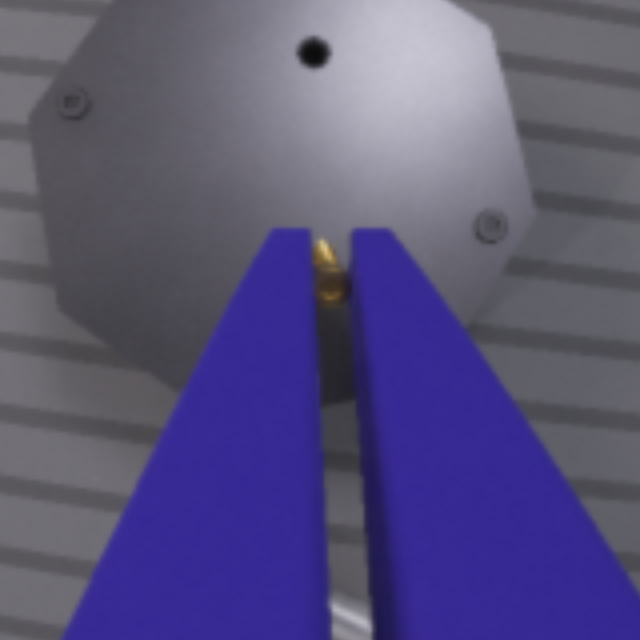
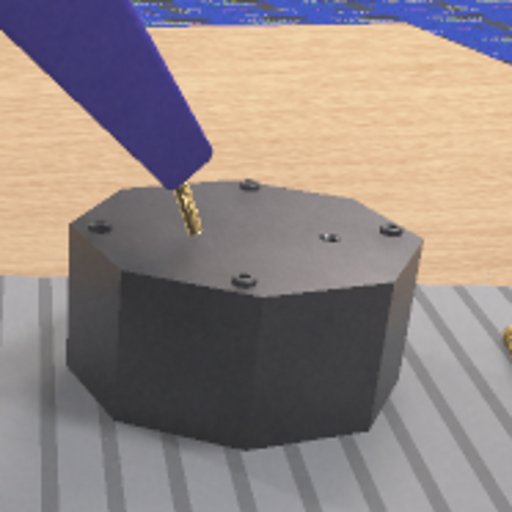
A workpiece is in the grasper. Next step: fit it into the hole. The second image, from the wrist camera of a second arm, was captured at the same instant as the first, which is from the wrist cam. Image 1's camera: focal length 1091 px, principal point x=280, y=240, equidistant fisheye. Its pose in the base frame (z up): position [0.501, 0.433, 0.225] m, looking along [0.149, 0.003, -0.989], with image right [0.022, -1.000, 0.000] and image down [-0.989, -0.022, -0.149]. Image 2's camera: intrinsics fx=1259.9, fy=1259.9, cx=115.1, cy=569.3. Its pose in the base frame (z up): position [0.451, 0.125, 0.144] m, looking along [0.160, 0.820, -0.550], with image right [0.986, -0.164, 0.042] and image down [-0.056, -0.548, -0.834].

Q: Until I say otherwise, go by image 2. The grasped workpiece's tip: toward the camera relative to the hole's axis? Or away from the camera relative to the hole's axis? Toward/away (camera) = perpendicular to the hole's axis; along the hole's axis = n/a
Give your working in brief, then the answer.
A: Image 2: tip at x=195, y=232, hole at x=329, y=237
Image 1: tip at x=323, y=252, hole at x=314, y=52
Let g be the gap along the axis, d the offset away from image 2's camera, and s the offset to the right in image 2
s ≈ -34.0 mm
In image 2 it looks -2.0 mm out along the axis: 0.95 g + 0.31 d + 0.02 s = -2.0
In image 1 it looks 4.8 mm across the axis (right is positive): -0.98 d + 0.22 s = 4.8
Solving: g = 2.7 mm, d = -12.5 mm
Final answer: toward

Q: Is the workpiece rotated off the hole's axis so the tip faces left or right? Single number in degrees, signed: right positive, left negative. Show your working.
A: Tip at x=195, y=232
10 mm back along its center line: x=183, y=195
If it were straight, that would be at x=198, y=192
The difference has a component of 13.9 px left
At about 4.06 px/mm, that's 13.9 / 4.06 = 3.4 mm
Its upper end leans asin(3.4 / 10) = 20° that way, so its tip points right
Final answer: 20
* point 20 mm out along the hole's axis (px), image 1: x=317, y=13
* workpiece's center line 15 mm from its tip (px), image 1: x=328, y=275
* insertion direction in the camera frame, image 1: [0.00, 0.15, 0.99]
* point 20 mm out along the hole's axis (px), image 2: x=340, y=158
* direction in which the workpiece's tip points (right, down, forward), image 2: [0.32, 0.75, 0.59]
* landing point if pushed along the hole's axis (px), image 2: x=194, y=242
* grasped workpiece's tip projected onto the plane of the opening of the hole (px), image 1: x=322, y=254

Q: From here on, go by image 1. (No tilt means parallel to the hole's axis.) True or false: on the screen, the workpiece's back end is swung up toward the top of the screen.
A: False

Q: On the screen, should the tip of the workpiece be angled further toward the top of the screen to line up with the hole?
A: No

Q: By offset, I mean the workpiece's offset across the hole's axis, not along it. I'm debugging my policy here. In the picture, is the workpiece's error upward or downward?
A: Downward
